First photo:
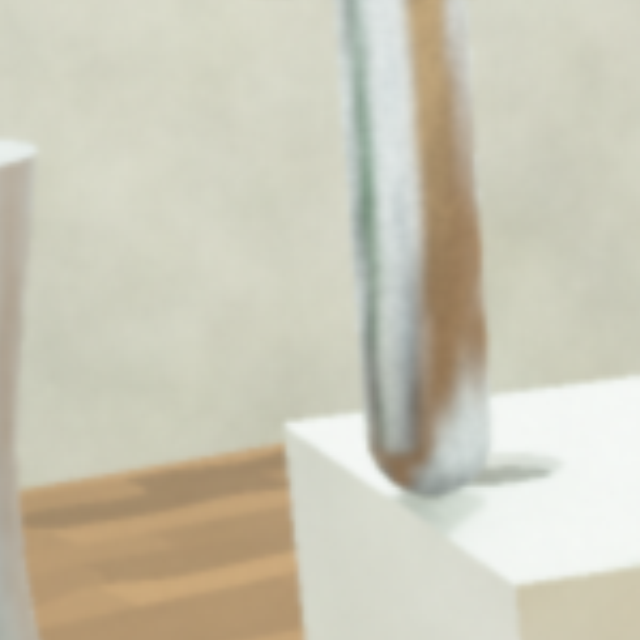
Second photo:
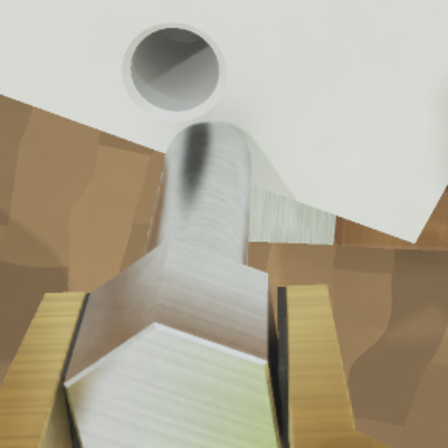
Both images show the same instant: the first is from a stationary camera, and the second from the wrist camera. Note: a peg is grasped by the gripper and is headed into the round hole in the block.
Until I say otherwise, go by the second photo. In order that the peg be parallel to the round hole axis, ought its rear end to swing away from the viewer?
Yes

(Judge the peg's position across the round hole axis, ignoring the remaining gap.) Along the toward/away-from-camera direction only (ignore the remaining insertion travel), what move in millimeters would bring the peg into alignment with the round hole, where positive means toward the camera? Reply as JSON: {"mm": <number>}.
{"mm": 15.5}

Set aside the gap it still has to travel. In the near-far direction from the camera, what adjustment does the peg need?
Move it nearer the camera.
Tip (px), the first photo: (433, 494)
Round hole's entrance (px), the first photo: (491, 469)
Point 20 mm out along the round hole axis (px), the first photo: (480, 331)
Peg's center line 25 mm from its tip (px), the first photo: (421, 315)
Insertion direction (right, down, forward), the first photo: [0.05, 0.94, 0.34]
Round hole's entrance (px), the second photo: (174, 73)
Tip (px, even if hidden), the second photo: (210, 148)
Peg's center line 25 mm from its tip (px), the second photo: (203, 199)
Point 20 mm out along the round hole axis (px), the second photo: (168, 112)
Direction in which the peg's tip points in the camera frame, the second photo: [-0.02, -0.47, 0.88]
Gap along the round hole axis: 0.5 mm
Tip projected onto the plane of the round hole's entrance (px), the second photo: (210, 147)
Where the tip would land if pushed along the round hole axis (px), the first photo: (433, 498)

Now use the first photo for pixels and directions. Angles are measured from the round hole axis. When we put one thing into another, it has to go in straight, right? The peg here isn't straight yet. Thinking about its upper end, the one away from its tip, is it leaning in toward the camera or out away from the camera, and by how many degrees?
Out away from the camera, 2 degrees.

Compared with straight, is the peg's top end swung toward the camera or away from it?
The top end is swung away from the camera.
